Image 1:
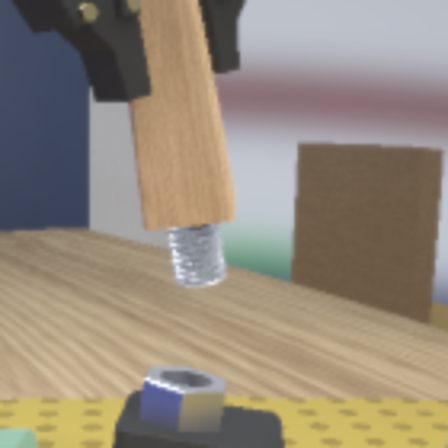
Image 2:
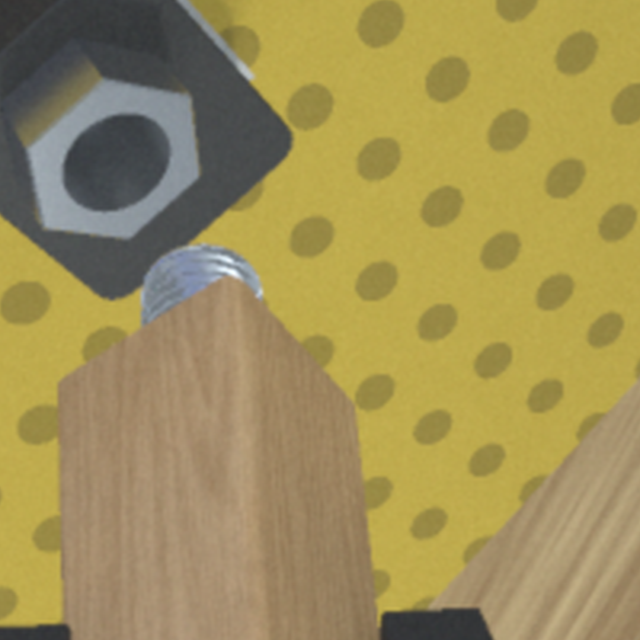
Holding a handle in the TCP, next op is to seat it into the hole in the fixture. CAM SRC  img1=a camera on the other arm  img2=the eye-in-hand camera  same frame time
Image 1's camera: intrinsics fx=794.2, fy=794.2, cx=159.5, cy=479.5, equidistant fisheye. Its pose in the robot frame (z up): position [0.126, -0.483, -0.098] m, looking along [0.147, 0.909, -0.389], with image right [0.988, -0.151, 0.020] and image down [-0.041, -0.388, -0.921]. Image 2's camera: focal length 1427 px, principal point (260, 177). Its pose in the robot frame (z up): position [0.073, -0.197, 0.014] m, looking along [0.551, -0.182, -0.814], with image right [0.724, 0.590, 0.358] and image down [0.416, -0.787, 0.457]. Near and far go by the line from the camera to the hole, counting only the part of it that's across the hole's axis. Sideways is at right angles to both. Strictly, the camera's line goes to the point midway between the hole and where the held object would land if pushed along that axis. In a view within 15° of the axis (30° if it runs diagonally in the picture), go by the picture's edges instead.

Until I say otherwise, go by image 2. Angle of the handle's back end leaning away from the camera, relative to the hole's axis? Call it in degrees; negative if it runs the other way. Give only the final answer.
-13

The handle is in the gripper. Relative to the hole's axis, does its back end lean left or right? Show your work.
Tip at (201, 291)
50 mm back along its center line: (220, 581)
If it were straight, that would be at (389, 571)
The difference has a component of 143.2 px left
At about 9.91 px/mm, that's 143.2 / 9.91 = 14.5 mm
Its back end leans asin(14.5 / 50) = 17° that way, so its tip points right
So: left
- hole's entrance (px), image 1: (186, 378)
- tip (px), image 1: (201, 278)
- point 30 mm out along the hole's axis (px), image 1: (200, 285)
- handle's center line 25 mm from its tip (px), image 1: (189, 201)
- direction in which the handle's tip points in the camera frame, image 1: [0.15, 0.79, 0.59]
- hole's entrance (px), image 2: (117, 163)
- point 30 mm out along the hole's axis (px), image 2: (196, 281)
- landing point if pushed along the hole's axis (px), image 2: (116, 163)
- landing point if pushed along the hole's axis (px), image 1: (186, 378)
